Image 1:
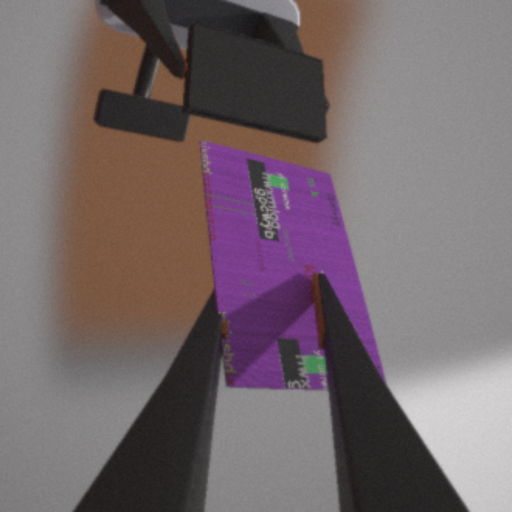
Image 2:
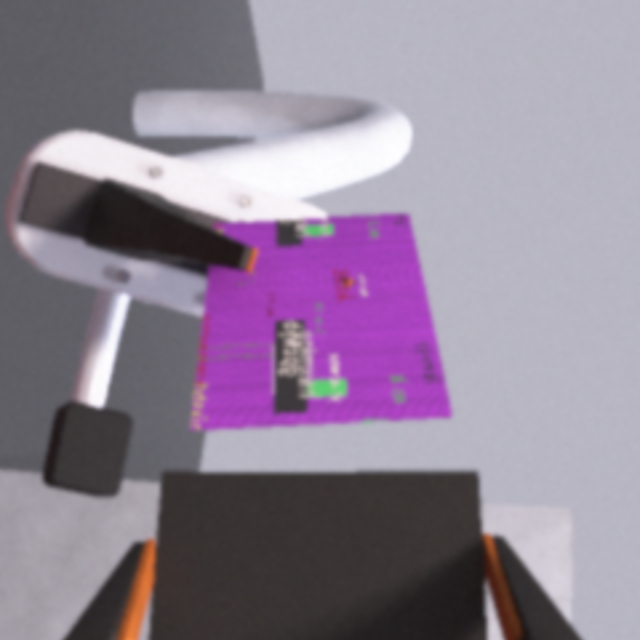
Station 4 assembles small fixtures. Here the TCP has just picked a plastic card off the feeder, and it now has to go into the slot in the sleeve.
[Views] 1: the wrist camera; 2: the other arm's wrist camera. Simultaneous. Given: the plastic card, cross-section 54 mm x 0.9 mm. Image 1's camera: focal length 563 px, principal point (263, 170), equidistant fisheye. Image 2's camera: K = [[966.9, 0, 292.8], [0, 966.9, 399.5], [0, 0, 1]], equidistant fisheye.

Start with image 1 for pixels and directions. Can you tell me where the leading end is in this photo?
(268, 158)
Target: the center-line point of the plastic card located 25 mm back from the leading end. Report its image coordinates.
(279, 214)
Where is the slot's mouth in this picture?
(258, 126)
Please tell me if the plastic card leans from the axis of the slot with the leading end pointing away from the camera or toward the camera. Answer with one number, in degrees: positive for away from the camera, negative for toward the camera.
20.3
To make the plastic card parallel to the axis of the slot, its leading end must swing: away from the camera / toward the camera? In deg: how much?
20.3 degrees toward
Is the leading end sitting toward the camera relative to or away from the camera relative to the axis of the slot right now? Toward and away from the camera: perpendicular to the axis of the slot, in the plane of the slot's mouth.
Toward
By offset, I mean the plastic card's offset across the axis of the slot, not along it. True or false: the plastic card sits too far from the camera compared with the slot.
False
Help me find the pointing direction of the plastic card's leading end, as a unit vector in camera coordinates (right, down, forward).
[-0.14, -0.76, 0.64]
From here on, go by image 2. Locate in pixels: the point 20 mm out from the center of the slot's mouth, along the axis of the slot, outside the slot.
(320, 385)
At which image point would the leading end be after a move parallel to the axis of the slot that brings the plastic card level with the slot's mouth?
(320, 494)
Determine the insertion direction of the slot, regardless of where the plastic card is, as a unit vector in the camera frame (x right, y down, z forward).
[-0.02, 0.88, -0.48]
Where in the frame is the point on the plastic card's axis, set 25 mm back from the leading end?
(318, 350)
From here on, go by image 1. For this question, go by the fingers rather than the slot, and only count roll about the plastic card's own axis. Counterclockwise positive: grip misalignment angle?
-29.6°
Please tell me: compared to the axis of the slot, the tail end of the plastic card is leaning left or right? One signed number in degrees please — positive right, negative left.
8.2
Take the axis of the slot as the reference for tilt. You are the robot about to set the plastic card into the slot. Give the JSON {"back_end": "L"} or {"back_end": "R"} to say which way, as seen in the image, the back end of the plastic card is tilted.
{"back_end": "R"}
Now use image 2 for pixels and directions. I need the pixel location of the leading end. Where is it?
(321, 423)
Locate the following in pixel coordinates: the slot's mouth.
(320, 477)
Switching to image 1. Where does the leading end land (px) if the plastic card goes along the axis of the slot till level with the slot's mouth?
(268, 118)
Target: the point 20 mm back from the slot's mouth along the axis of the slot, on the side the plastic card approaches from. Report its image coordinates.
(258, 176)
